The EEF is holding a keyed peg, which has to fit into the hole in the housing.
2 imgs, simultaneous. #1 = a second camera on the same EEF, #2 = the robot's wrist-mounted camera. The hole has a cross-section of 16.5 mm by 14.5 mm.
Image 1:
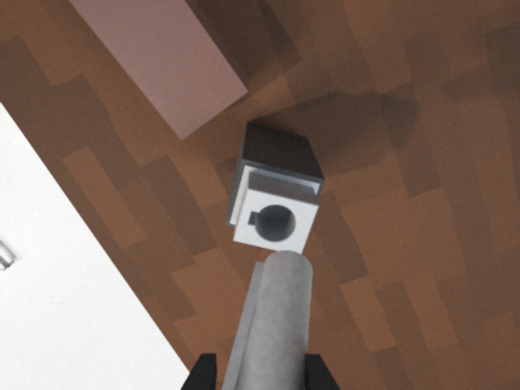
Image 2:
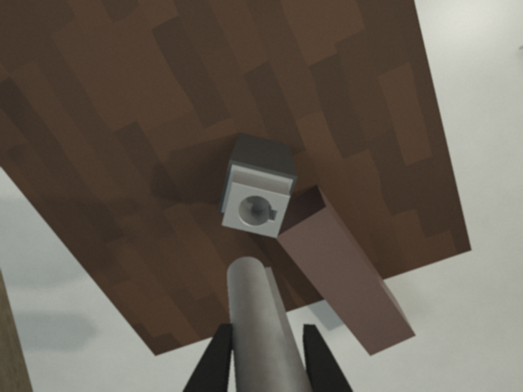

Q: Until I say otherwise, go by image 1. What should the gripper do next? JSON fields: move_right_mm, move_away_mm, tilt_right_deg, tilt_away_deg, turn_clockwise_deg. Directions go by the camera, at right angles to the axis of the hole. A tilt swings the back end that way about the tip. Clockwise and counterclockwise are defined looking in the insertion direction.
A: {"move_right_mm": -2.5, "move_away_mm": 5.3, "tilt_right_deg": 10, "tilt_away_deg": -5, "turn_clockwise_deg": 15}
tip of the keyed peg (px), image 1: (288, 268)
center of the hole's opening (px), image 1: (275, 223)
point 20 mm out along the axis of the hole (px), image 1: (277, 254)
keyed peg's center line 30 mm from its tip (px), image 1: (272, 368)
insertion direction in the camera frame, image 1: [0.02, -0.40, 0.92]
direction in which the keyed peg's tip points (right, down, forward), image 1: [0.18, -0.48, 0.86]
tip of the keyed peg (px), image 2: (245, 273)
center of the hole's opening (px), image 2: (255, 211)
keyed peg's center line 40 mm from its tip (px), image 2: (264, 371)
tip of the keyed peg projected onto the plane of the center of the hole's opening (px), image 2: (251, 222)
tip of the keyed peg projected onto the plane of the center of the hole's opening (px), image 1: (281, 209)
